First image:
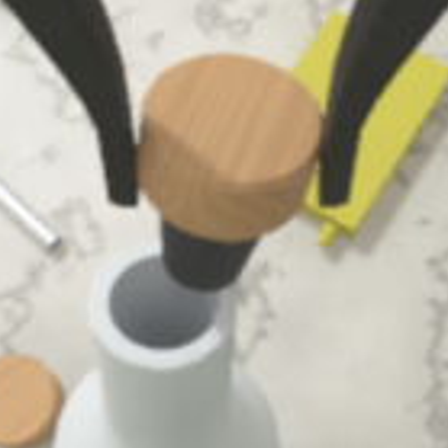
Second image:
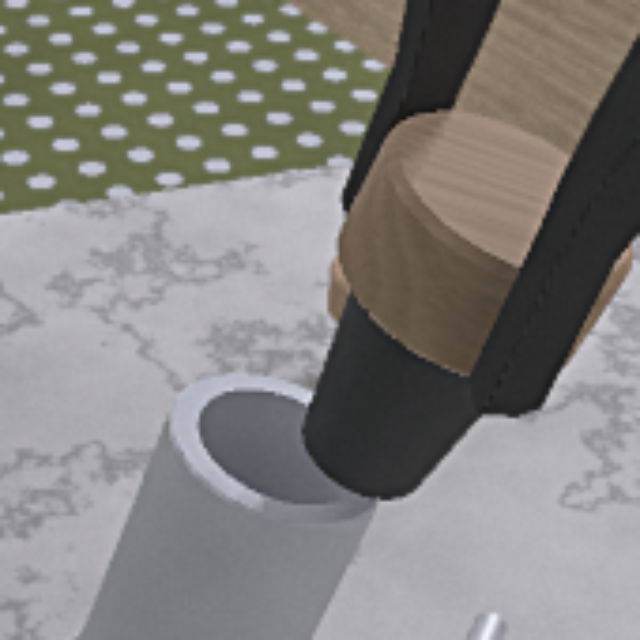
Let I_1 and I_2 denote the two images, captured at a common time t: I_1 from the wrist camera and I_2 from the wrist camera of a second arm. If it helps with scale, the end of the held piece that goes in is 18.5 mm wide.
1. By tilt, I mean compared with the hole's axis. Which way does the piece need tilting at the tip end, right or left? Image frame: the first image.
Right
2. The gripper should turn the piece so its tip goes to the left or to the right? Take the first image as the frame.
So the tip goes to the right.
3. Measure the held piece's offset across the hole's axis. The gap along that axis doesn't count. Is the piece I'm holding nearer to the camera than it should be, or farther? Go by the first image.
It's farther than it should be.
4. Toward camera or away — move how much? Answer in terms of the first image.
5.4 mm toward the camera.
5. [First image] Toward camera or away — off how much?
5.4 mm away from the camera.
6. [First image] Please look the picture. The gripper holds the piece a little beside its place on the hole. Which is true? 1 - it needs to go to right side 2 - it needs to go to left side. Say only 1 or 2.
2
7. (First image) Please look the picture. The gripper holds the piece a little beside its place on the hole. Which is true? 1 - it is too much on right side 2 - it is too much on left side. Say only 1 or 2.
1
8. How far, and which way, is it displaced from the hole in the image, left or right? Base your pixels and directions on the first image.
6.6 mm right
